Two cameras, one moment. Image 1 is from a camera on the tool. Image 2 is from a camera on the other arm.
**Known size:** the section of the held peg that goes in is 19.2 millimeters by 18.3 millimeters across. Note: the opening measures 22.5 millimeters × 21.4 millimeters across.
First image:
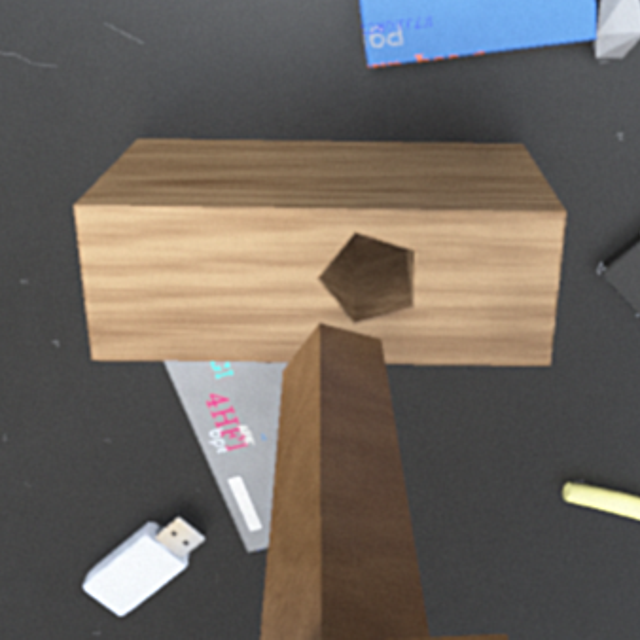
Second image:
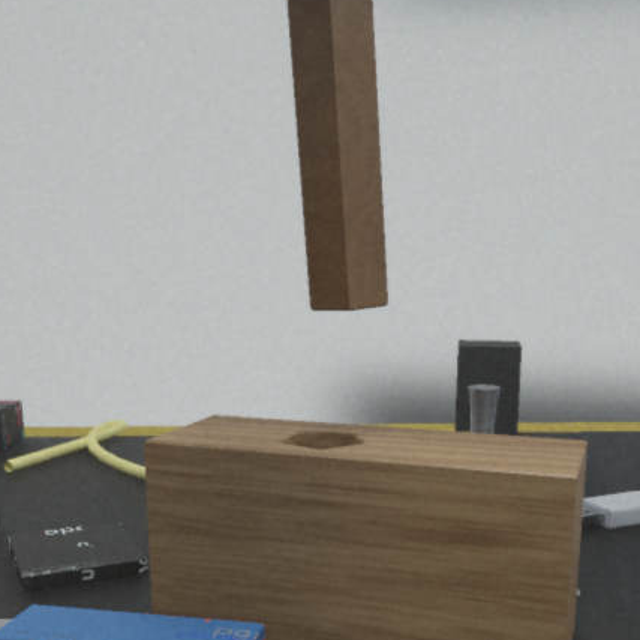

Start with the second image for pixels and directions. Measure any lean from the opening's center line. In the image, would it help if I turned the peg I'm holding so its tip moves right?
No
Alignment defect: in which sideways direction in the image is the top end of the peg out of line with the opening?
Left
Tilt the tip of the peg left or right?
Left
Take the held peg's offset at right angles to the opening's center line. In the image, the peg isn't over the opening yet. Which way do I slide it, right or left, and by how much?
Left, 6.7 mm
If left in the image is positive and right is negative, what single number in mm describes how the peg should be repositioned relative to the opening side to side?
+6.7 mm
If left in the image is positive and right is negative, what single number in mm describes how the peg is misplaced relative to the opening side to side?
-6.7 mm
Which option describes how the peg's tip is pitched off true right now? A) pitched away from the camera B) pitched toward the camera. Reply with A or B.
A
